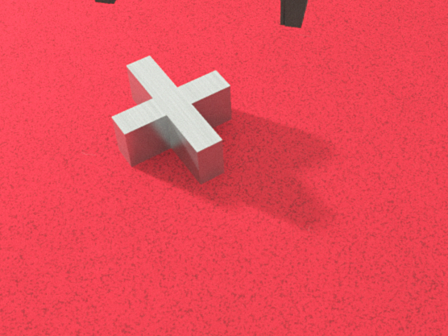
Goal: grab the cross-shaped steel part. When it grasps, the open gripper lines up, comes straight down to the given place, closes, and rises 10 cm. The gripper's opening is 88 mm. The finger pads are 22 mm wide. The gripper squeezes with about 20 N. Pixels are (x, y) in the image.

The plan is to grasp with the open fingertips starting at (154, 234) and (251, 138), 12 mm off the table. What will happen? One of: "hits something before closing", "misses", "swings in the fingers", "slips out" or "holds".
slips out
